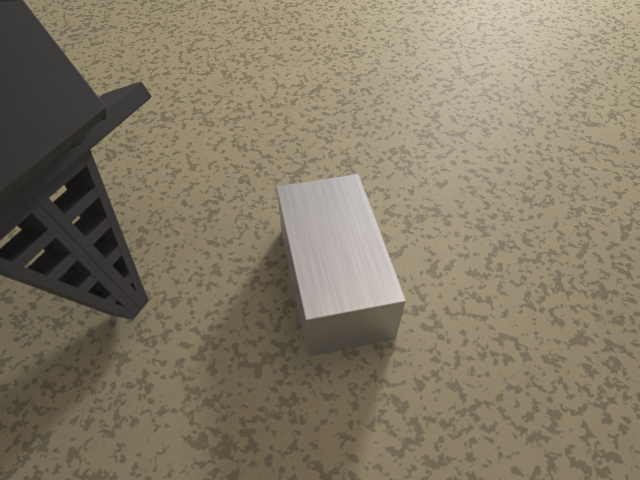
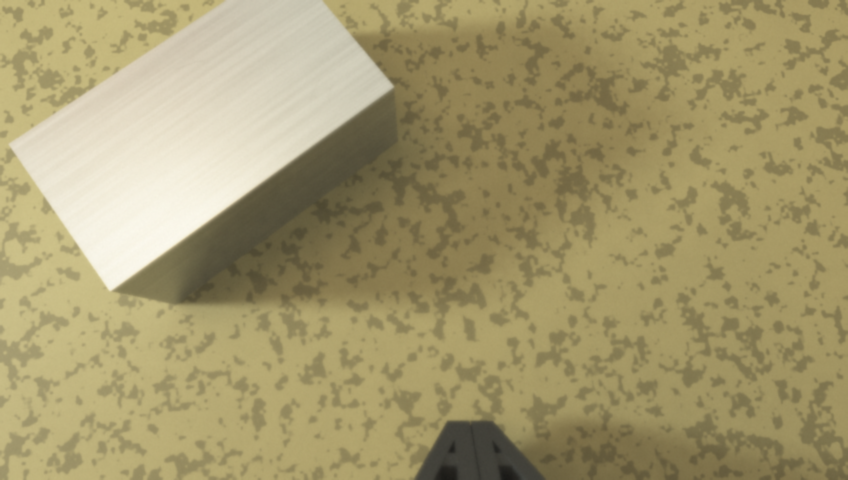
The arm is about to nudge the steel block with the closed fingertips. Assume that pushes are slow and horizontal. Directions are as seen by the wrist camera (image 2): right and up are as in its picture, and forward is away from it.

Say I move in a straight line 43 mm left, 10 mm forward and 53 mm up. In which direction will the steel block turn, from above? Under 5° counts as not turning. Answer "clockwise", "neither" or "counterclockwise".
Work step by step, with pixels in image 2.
The push goes from (468, 454) to (246, 164).
In image 2, it goes mostly up.
The center of mass is at (228, 142). Projected to the push's height, it's at (239, 155).
The push's line passes through the center of mass.
Pushing up, through the center of mass, slides it with almost no turn.
Answer: neither
